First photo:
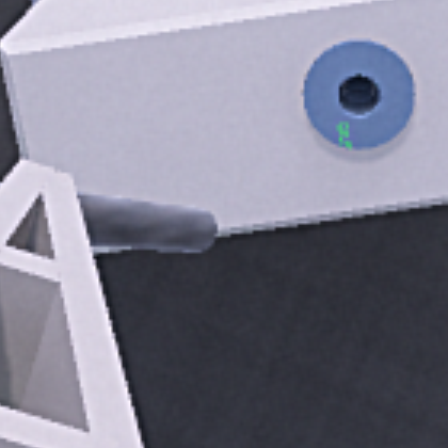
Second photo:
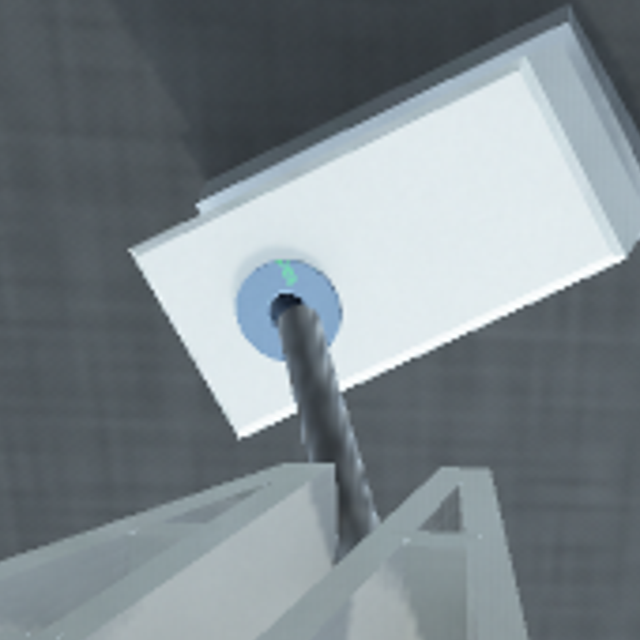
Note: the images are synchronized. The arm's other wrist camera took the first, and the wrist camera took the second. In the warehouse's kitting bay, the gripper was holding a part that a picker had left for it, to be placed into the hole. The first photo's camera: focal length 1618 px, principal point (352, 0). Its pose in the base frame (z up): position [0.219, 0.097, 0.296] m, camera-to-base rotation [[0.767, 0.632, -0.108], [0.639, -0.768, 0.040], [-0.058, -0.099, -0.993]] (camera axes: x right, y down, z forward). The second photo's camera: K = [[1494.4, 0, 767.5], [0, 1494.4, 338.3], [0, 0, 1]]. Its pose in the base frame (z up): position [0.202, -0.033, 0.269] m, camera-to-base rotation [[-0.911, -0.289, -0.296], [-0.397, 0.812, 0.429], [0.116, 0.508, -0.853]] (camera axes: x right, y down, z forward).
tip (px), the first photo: (198, 230)
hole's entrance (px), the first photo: (359, 96)
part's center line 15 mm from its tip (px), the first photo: (145, 225)
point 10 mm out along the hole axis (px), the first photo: (358, 114)
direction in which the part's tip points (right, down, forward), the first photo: [0.31, 0.17, 0.94]
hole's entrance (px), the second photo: (287, 312)
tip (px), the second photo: (298, 322)
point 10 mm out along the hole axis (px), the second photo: (266, 327)
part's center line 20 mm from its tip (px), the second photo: (319, 403)
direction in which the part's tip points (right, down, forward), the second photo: [-0.37, -0.48, 0.80]
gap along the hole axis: 45.9 mm
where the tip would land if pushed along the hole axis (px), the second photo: (392, 253)
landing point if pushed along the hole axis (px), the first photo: (229, 123)
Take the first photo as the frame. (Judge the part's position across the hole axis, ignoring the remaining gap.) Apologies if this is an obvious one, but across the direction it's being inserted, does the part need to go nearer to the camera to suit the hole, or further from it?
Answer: nearer
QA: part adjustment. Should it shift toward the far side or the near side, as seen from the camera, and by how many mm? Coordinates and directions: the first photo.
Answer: Near side, 7.3 mm
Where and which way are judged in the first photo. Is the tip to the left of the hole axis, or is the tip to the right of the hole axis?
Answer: left
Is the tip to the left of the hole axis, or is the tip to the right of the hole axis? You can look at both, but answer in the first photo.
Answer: left
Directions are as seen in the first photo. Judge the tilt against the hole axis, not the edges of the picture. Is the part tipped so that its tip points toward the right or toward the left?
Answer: Its tip points toward the right.
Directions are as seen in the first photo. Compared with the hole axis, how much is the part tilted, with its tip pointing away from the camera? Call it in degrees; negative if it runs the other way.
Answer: 20
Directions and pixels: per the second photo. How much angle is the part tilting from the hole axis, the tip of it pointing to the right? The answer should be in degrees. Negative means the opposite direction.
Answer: -23
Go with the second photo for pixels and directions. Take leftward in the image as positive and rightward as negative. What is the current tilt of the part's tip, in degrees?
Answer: 23°
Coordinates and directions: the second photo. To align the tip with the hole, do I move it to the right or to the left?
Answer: left
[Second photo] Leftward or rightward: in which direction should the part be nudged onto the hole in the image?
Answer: Leftward
